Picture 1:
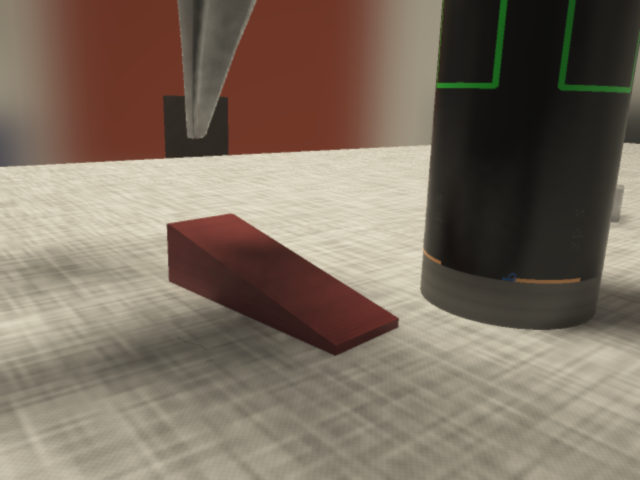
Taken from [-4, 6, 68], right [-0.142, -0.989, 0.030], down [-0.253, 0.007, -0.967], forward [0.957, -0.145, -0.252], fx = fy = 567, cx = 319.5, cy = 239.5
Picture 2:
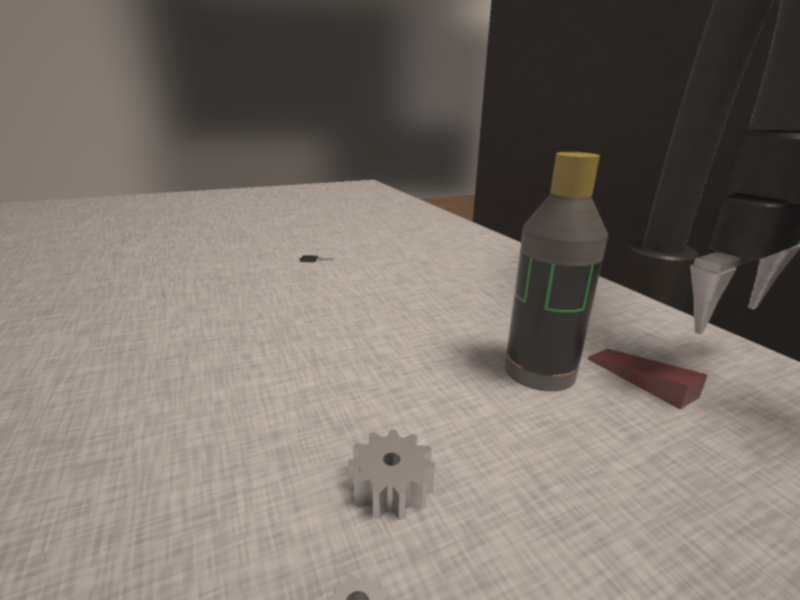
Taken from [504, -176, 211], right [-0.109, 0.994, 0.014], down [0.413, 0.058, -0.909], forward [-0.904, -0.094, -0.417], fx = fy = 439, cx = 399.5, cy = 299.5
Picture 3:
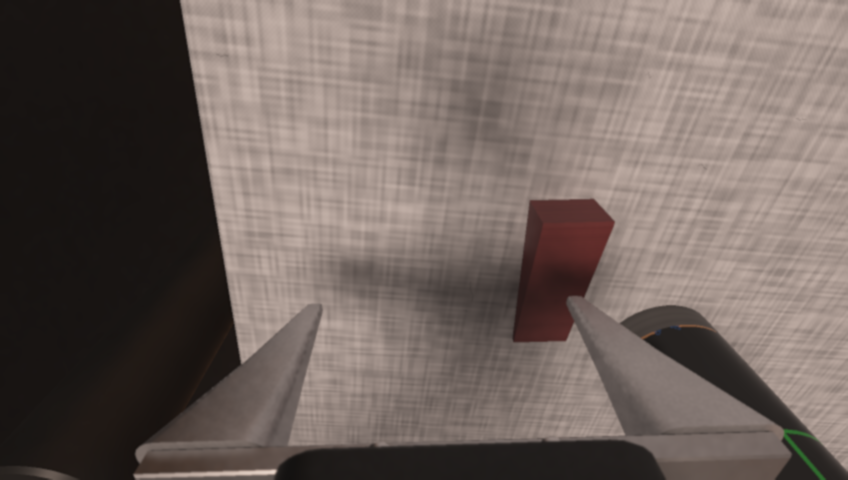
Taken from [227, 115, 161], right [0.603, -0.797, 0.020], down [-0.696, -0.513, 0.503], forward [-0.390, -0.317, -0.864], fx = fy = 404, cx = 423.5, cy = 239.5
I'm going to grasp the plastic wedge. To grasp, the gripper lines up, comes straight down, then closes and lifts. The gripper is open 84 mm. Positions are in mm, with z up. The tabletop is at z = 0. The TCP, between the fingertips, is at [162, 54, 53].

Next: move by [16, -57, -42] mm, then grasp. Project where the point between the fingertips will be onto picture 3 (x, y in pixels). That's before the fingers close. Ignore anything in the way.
[556, 280]

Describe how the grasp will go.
It's held firmly, and lifts cleanly.
